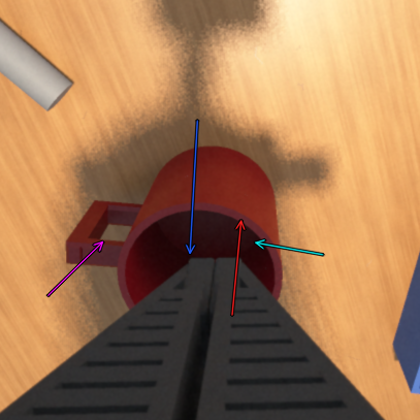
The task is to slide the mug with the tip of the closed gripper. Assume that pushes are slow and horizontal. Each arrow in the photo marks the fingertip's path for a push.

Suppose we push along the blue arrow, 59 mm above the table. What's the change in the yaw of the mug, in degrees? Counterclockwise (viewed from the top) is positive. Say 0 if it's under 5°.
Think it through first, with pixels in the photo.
The push goes from [197, 120] to [190, 253].
In the photo, it goes mostly down.
The center of mass is at [197, 231]. Projected to the push's height, it's at [192, 251].
The push's line passes through the center of mass.
Pushing down, through the center of mass, slides it with almost no turn.
Answer: 0
